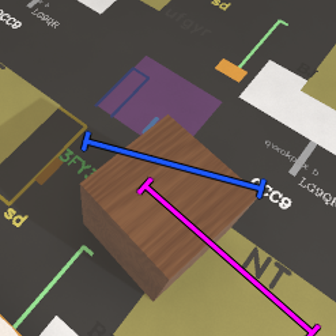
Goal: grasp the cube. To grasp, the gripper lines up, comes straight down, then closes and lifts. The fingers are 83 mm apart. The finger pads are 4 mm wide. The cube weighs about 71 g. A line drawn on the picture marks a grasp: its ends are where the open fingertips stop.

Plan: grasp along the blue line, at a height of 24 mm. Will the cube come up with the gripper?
No
